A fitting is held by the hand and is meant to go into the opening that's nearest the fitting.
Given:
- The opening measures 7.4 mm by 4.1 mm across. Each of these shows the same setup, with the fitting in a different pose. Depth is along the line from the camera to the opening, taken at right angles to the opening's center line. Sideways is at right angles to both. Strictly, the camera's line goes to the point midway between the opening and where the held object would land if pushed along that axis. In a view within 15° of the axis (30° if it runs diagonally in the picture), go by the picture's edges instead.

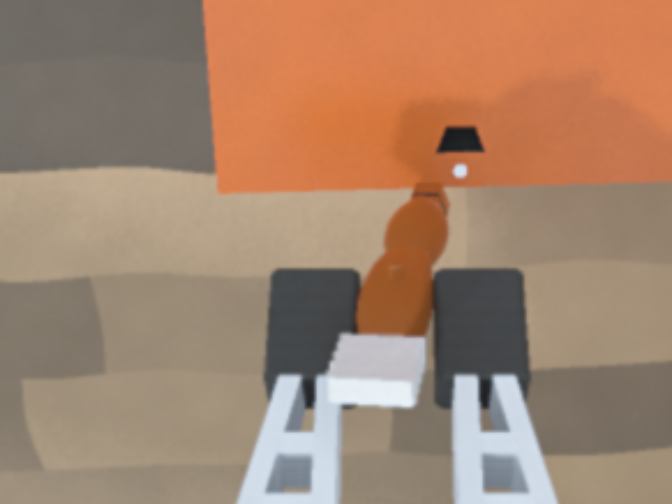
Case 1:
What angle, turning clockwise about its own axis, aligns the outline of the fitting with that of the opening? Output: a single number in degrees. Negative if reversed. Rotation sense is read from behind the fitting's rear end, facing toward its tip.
+1
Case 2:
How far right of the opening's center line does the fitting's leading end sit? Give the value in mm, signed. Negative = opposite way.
-6.5

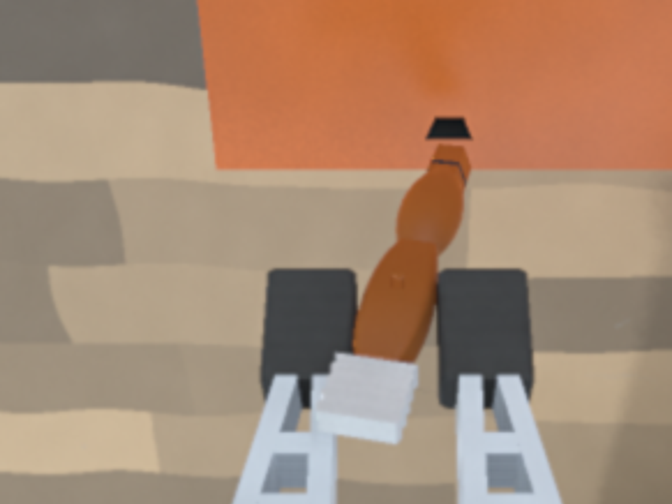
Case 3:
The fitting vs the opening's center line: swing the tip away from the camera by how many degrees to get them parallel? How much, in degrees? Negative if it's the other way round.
-2
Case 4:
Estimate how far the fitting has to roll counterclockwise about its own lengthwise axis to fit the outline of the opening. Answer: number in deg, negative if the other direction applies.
0

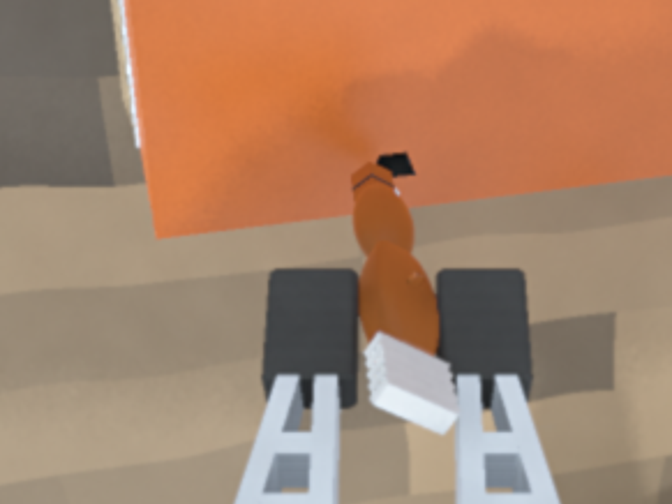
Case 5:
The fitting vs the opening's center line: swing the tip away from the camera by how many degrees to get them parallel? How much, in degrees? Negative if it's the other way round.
-5
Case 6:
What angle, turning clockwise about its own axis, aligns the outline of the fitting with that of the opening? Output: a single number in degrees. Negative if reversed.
-32
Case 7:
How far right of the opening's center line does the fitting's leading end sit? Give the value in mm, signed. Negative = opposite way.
-3.2

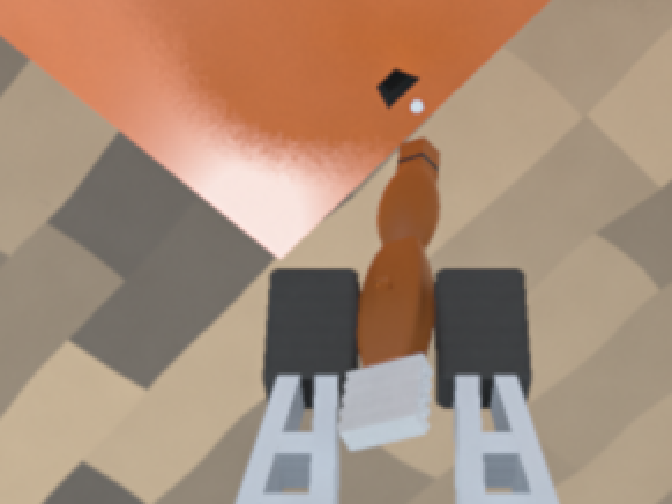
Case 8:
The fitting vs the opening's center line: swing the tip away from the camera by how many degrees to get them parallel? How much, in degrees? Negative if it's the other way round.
+8
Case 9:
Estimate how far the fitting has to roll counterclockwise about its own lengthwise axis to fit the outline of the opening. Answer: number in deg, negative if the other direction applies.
+24
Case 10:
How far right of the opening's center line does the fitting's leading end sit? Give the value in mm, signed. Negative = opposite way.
+3.1

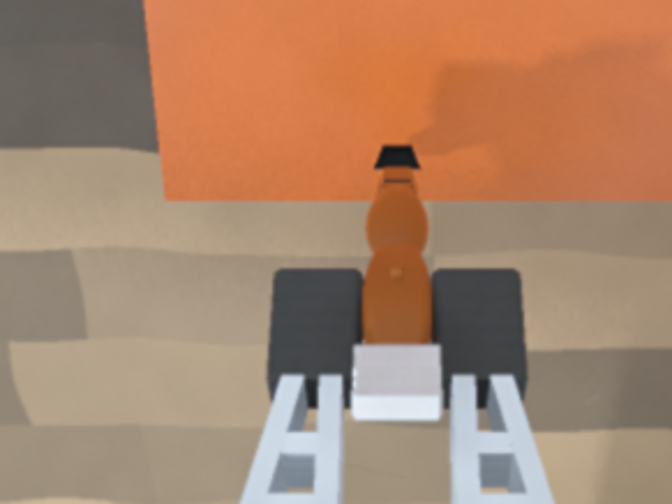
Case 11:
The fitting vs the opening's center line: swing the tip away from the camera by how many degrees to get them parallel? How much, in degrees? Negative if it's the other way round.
0
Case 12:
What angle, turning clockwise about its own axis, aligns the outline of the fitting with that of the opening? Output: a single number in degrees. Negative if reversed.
0
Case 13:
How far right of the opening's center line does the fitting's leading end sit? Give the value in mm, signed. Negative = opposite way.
0.0

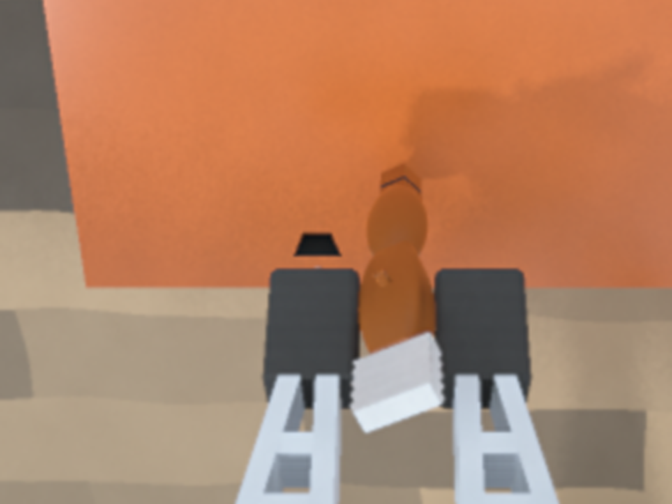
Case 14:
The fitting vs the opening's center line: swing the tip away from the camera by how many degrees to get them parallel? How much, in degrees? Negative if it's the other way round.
0
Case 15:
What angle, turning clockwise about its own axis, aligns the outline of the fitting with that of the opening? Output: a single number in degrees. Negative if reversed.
+25
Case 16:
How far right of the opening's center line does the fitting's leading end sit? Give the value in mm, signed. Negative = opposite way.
+11.4
